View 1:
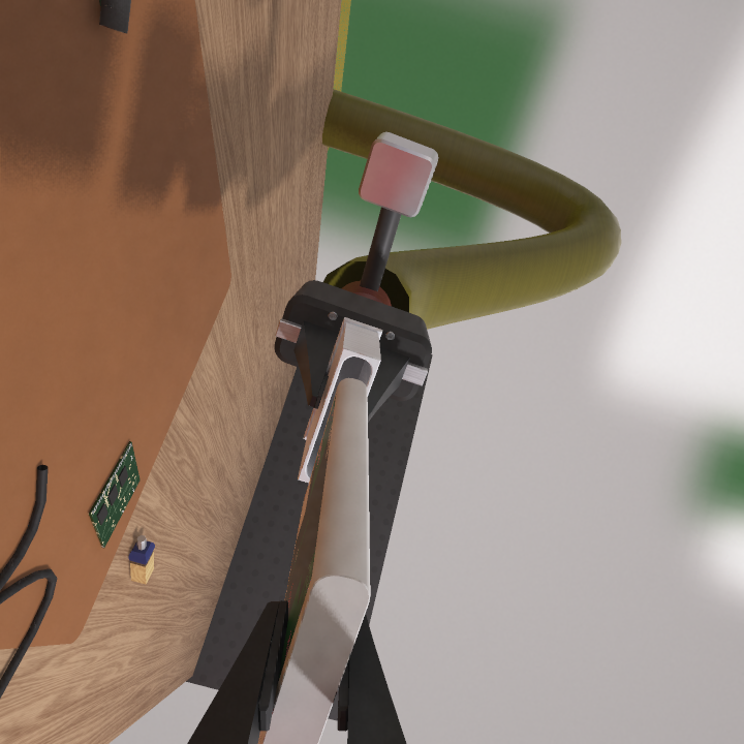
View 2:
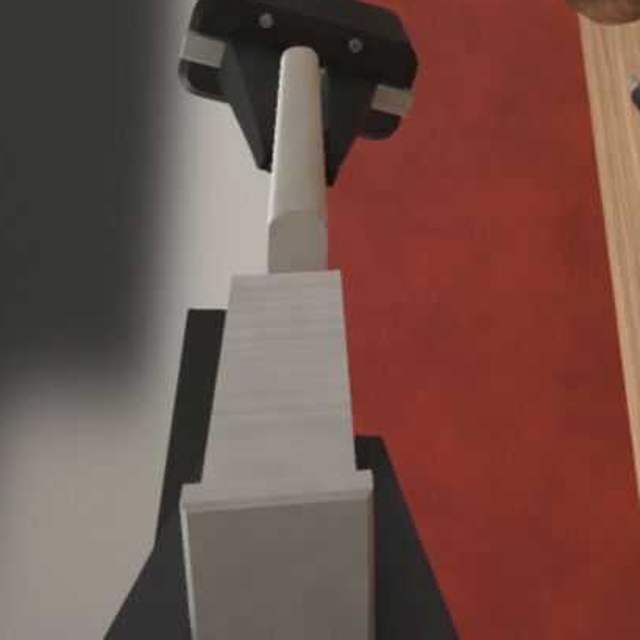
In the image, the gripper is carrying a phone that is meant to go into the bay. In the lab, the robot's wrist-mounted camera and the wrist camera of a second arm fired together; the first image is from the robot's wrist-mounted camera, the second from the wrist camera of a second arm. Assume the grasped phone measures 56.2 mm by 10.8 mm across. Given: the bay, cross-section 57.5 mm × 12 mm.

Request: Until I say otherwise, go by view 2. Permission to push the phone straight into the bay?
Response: Not yet. Turn the phone 3° clockwise, as seen from its rear end. Then slide it straight in.
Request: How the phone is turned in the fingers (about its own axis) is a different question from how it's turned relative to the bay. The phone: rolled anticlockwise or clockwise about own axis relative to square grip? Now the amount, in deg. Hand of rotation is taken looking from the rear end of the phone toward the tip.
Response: Clockwise, 15°
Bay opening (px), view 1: [337, 422]
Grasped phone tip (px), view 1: [334, 448]
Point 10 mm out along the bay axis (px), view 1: [336, 432]
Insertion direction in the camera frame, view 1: [-0.03, -0.31, 0.95]
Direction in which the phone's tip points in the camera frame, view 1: [-0.03, -0.31, 0.95]
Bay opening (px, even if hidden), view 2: [293, 442]
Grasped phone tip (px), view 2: [296, 349]
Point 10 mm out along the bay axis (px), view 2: [294, 401]
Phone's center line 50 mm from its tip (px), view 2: [297, 224]
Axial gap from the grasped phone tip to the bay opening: 0.0248 m
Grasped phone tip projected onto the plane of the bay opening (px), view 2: [294, 442]
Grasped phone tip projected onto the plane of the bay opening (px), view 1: [337, 421]
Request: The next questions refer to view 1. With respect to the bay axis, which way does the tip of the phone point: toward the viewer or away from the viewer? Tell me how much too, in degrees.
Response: 0°
